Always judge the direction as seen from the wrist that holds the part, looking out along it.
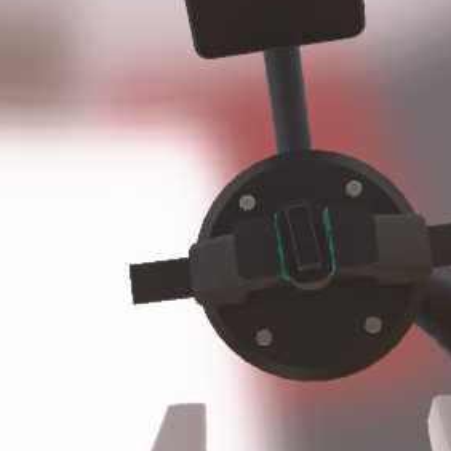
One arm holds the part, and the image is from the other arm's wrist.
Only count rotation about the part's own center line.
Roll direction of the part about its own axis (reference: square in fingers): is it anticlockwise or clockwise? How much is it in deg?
clockwise, 5.0 degrees
